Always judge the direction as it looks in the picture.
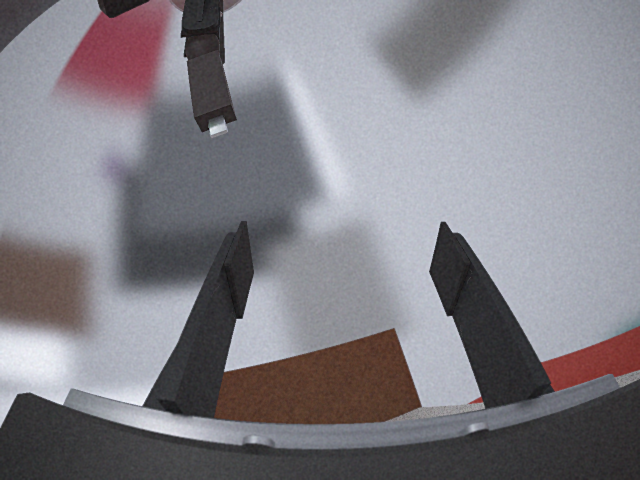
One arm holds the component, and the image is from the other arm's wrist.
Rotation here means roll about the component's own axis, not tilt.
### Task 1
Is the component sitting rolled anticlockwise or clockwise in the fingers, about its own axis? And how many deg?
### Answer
11 deg anticlockwise

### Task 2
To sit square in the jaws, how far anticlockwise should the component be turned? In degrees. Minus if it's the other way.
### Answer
-11
